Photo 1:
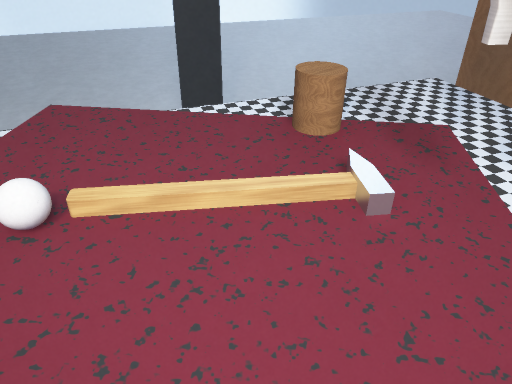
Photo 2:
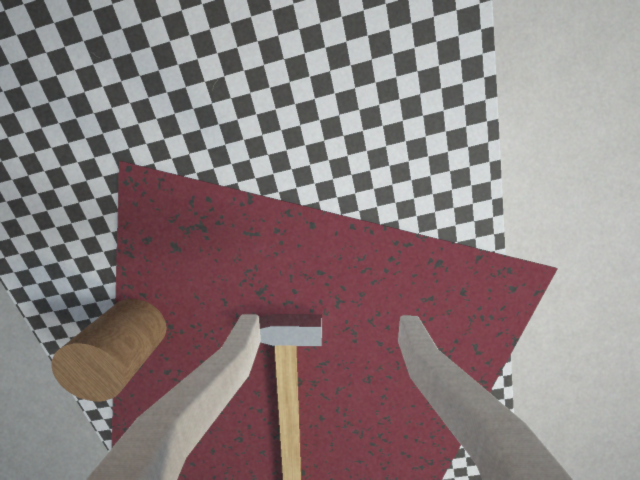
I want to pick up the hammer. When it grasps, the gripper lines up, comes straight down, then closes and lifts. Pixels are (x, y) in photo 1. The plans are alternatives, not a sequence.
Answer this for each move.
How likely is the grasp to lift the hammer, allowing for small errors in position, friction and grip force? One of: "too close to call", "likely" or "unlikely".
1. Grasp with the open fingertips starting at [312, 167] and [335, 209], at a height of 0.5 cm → likely
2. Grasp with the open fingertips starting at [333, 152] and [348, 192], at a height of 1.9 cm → unlikely
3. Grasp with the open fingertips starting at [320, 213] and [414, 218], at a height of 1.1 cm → unlikely
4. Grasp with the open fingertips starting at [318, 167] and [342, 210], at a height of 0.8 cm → likely
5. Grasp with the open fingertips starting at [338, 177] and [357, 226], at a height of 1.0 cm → too close to call
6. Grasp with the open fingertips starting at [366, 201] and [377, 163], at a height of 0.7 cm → unlikely
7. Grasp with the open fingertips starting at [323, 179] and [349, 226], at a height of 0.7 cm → likely
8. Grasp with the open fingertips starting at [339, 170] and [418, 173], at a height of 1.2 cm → likely
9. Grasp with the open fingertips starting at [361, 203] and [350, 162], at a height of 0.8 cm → unlikely
